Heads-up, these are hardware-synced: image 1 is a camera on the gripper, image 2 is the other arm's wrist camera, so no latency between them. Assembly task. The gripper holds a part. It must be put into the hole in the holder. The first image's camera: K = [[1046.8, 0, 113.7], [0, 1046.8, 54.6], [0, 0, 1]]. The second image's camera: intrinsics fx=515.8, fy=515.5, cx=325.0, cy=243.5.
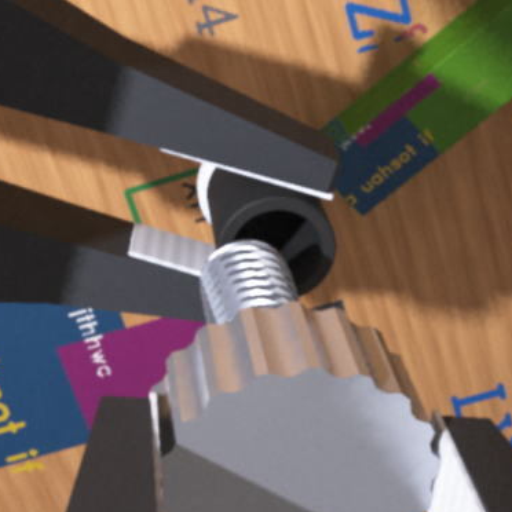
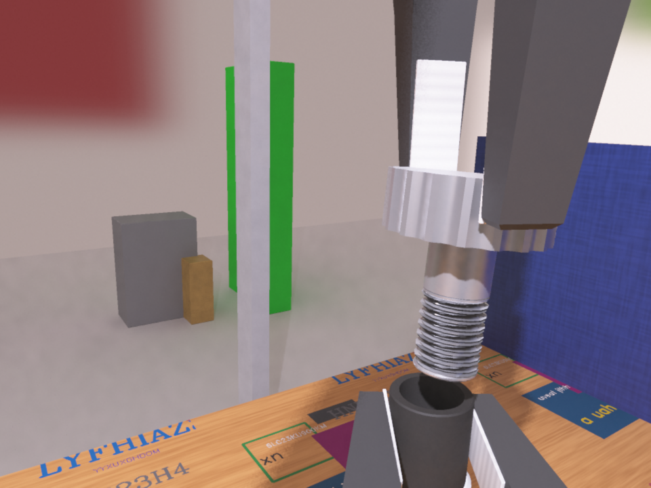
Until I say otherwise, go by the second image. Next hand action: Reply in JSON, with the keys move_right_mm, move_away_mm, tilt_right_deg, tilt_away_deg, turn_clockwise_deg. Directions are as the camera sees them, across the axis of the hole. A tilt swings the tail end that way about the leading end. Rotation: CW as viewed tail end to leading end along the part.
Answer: {"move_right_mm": -2.6, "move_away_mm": 7.0, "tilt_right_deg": -3, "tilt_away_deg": -4, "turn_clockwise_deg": 0}

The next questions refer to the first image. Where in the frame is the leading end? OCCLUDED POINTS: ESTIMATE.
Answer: [243, 276]

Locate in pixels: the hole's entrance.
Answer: [276, 251]

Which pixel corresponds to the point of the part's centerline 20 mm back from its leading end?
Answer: [263, 350]

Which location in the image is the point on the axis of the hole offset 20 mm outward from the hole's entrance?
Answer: [294, 310]

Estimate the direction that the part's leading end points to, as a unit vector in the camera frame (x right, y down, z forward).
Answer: [-0.04, -0.39, 0.92]

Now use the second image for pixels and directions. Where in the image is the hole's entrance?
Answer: [431, 392]

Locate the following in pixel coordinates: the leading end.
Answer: [444, 368]

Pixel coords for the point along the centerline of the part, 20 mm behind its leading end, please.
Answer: [456, 289]

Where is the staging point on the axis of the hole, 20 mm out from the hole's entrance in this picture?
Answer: [437, 321]

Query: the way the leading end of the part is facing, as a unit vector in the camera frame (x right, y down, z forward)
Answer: [-0.09, 0.98, 0.19]

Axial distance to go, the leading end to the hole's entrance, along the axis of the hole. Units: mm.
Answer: 11 mm

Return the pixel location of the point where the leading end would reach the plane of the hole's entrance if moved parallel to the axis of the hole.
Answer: [440, 407]

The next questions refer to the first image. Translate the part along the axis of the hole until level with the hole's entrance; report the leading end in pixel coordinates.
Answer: [237, 245]

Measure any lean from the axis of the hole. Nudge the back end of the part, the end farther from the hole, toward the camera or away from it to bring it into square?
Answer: Toward the camera
